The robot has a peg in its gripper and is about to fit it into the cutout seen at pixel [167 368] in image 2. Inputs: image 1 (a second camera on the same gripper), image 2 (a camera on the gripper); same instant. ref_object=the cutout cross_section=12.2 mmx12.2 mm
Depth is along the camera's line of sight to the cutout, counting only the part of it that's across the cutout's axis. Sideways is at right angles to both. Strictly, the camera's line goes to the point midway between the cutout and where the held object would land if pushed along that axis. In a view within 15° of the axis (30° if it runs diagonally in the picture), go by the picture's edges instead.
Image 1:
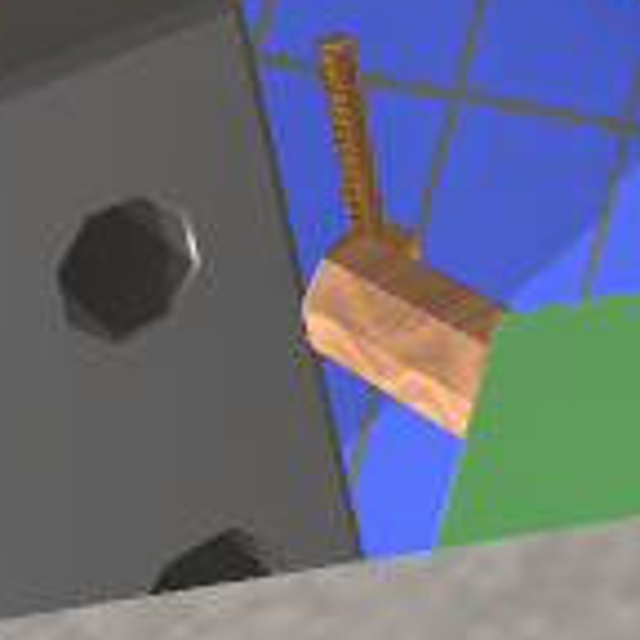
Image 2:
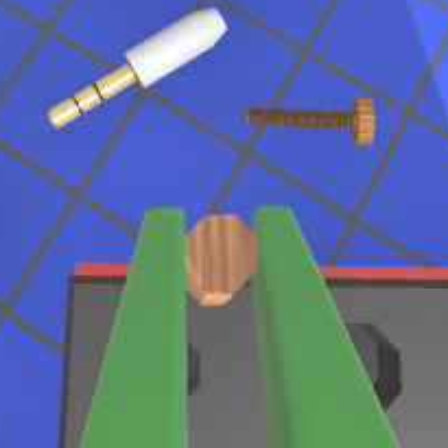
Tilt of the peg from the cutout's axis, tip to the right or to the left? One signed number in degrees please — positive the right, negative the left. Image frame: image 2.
-1
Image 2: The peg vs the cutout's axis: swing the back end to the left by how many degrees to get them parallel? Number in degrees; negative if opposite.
+1
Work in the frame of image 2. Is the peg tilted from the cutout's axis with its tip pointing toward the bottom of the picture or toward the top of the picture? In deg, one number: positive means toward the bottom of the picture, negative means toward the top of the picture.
+4
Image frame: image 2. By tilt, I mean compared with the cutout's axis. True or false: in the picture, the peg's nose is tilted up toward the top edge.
False
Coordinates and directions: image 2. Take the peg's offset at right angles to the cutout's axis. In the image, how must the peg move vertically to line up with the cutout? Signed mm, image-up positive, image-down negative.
-17.3 mm
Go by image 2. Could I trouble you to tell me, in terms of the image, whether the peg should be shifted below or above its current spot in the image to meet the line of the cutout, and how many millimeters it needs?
Below, 17.3 mm
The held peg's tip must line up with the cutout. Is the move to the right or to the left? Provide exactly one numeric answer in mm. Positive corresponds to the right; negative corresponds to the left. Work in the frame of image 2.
-8.7
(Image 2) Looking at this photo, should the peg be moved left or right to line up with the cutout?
It should be moved left.
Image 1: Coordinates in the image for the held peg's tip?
[353, 296]
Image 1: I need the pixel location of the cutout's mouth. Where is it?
[129, 268]
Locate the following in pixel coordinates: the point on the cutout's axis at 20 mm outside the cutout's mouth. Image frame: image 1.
[226, 346]
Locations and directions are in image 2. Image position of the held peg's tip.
[211, 274]
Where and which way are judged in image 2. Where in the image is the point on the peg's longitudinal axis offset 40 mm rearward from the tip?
[219, 256]
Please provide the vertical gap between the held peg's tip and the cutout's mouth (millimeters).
8.0 mm
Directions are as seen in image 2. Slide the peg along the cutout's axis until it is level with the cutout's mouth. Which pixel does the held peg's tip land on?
[210, 274]
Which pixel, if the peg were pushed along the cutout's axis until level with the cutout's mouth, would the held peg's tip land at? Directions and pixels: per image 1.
[312, 269]
